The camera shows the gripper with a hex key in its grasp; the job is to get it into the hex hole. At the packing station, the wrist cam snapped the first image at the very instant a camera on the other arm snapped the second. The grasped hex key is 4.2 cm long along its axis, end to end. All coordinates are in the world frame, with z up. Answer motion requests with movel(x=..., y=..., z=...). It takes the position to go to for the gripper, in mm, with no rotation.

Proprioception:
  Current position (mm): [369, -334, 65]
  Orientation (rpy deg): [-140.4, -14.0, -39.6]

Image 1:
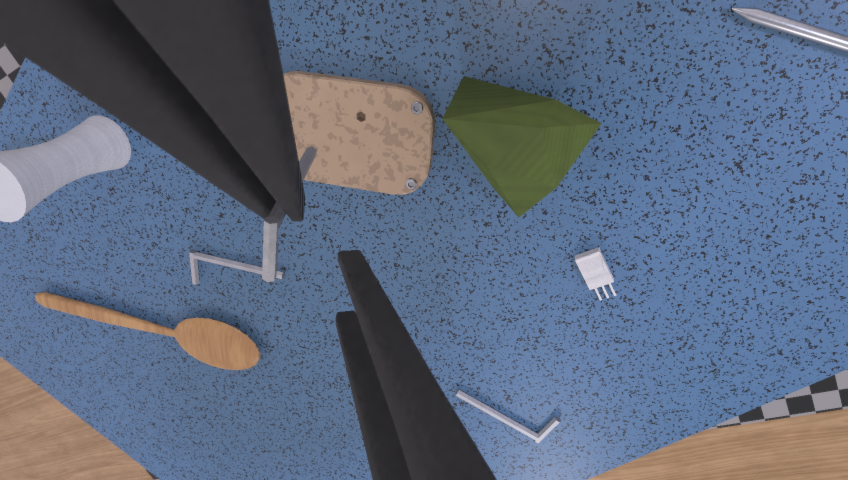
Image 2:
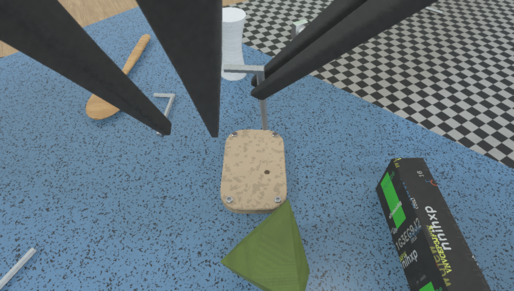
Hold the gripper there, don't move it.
movel(x=369, y=-334, z=65)
